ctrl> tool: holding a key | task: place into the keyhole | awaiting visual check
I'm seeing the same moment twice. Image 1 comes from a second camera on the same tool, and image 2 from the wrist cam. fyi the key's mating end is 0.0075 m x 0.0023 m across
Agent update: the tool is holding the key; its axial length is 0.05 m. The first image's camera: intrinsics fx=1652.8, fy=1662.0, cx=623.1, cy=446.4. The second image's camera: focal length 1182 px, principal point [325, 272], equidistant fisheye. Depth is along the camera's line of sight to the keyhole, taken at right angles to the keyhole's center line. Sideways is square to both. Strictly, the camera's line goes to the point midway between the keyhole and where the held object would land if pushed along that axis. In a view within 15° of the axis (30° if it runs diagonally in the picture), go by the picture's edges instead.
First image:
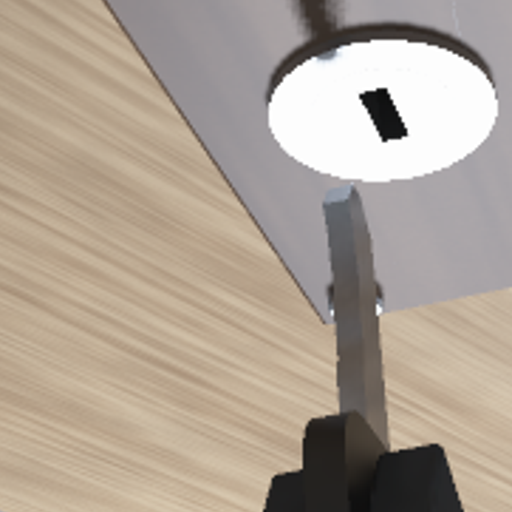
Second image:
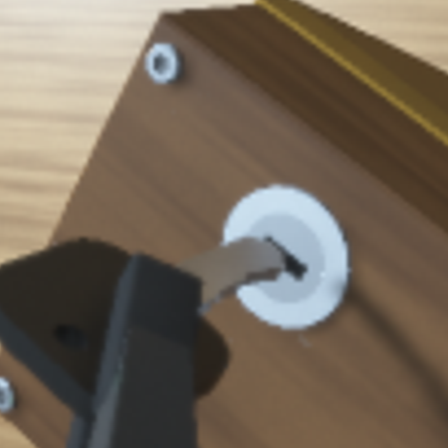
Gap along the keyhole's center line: 8.3 mm

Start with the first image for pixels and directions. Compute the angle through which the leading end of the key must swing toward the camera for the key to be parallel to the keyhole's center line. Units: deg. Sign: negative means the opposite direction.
0
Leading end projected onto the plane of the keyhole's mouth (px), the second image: [301, 241]
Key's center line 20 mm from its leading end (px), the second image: [193, 290]
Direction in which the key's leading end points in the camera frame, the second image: [0.45, -0.24, 0.86]
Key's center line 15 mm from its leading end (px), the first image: [356, 340]
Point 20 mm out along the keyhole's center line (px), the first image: [402, 303]
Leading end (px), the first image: [344, 193]
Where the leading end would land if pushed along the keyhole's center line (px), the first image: [338, 117]
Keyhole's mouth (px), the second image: [283, 258]
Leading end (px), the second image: [273, 253]
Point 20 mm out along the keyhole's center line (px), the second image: [209, 292]
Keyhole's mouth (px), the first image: [384, 114]
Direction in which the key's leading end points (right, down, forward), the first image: [-0.14, -0.90, 0.42]
